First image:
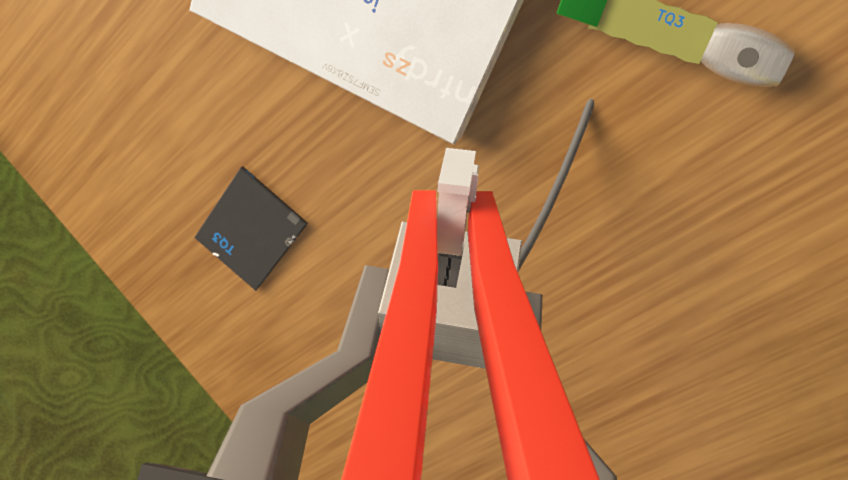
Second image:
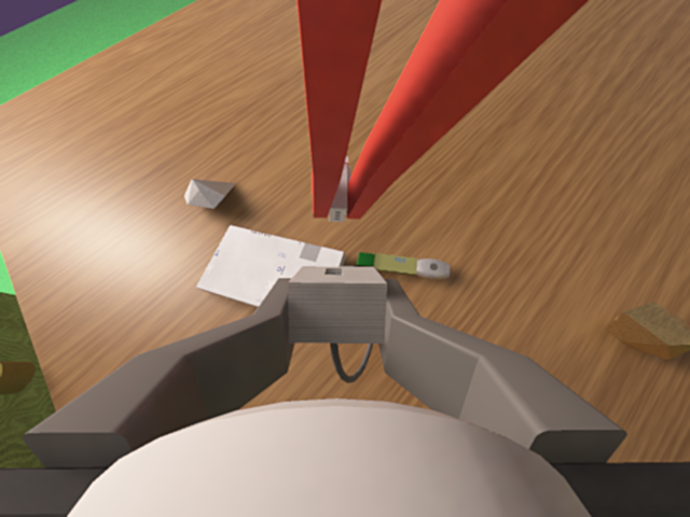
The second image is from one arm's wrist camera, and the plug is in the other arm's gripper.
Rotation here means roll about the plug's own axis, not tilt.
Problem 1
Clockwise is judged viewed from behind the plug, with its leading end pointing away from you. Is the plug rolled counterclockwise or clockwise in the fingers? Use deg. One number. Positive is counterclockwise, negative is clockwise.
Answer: -7.8
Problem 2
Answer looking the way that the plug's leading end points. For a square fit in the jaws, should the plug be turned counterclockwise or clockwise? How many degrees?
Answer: 7.8 degrees counterclockwise
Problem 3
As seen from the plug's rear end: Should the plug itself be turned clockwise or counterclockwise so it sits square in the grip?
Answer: Counterclockwise
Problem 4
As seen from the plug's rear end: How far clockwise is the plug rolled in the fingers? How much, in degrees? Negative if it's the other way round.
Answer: +7.8
